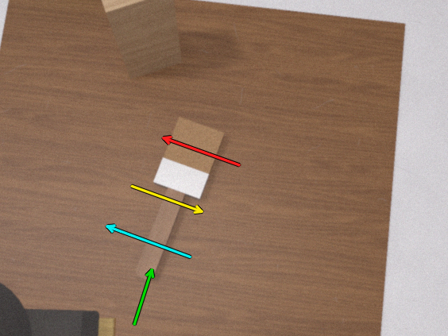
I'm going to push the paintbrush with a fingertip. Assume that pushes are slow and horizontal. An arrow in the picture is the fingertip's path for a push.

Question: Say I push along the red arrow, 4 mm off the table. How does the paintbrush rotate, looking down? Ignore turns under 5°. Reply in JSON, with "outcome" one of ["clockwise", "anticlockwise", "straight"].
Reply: {"outcome": "anticlockwise"}

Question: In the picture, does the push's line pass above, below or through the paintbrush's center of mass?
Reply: Above it

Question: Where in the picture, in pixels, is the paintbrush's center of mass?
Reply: (178, 186)

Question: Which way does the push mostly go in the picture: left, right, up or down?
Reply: left

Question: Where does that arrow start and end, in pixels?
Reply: From (239, 165) to (163, 138)
